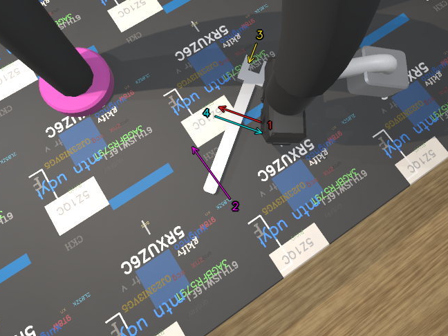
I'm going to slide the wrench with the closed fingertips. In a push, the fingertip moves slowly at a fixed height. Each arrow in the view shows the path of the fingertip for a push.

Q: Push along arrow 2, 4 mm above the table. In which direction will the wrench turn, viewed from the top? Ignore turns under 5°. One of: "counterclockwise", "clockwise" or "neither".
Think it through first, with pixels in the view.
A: The push goes from [229, 198] to [192, 147].
In the view, it goes mostly up.
The center of mass is at [236, 117].
The push's line passes left of the center of mass.
Pushing up, left of the center of mass, turns it clockwise.
Answer: clockwise
